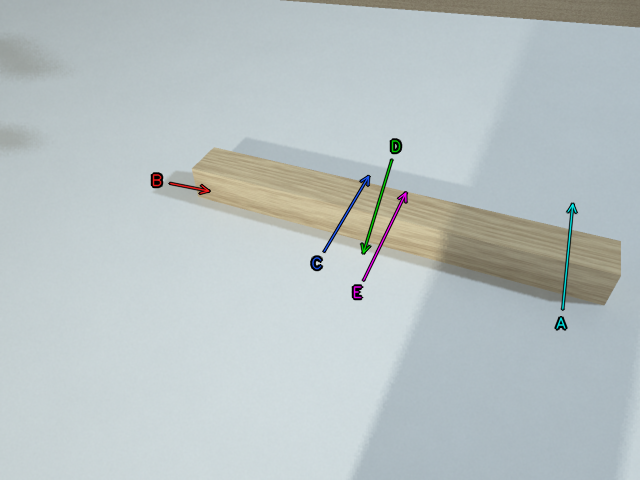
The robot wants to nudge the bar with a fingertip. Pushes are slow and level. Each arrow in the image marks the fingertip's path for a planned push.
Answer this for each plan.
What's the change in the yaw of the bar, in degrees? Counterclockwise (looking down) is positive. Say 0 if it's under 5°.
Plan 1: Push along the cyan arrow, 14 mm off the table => 25
